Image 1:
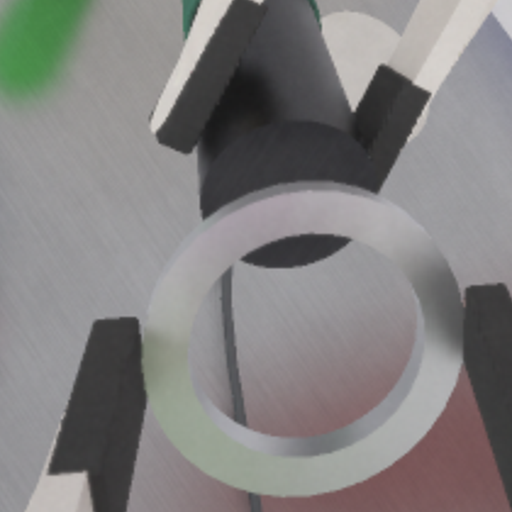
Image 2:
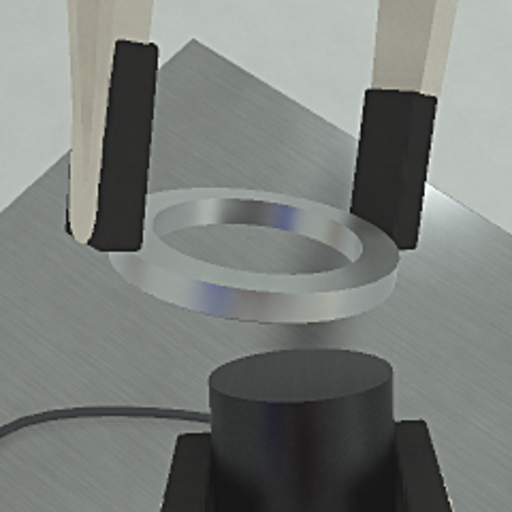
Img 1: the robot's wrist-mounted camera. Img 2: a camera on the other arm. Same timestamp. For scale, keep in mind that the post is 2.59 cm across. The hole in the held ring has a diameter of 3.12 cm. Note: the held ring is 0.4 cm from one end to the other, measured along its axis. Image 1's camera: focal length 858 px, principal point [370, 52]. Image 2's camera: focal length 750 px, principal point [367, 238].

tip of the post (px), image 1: [290, 197]
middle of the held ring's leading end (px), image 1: [305, 331]
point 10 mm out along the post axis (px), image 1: [299, 240]
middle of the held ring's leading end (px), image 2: [256, 259]
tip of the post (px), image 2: [301, 371]
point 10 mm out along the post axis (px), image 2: [299, 302]
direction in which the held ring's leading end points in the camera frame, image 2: [-0.17, 0.93, 0.33]
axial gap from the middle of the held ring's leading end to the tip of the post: 14.9 mm
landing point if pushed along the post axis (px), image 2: [260, 355]
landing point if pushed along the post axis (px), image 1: [291, 261]

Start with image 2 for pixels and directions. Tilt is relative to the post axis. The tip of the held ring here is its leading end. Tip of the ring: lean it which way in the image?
Right

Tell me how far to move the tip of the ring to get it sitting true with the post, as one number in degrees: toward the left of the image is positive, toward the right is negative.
-9°

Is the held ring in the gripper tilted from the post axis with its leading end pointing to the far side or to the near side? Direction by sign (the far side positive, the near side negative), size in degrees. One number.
14

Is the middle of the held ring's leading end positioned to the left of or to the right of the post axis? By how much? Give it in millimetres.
5.9 mm left

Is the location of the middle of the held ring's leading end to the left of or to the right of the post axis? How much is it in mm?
5.9 mm left

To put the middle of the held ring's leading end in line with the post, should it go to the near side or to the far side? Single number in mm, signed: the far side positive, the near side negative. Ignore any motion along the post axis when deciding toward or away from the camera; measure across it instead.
-10.0

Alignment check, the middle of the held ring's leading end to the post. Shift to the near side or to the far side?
near side
